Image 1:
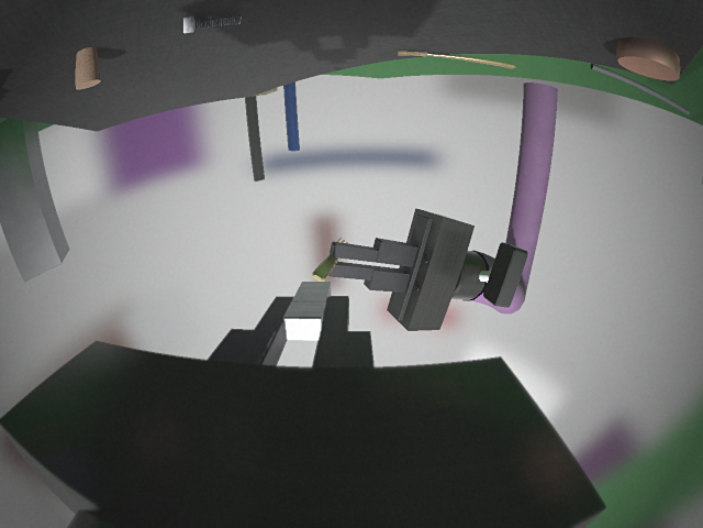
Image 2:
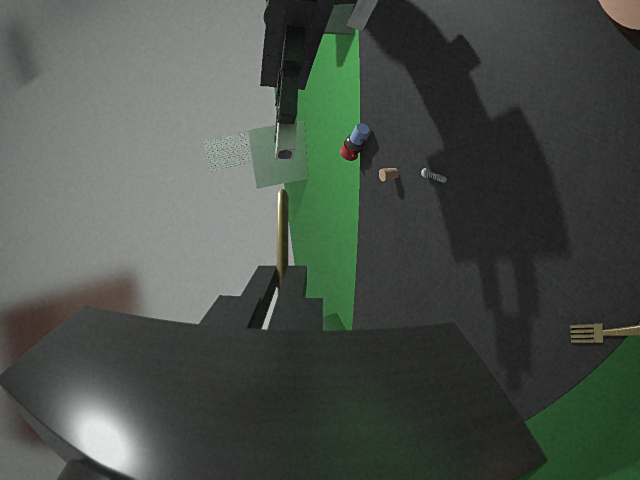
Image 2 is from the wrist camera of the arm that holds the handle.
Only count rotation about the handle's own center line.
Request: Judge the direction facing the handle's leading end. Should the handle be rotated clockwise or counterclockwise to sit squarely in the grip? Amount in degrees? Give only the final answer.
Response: 19 degrees counterclockwise

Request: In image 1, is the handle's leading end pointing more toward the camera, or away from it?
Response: Toward

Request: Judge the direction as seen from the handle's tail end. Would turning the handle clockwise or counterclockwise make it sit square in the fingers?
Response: Clockwise
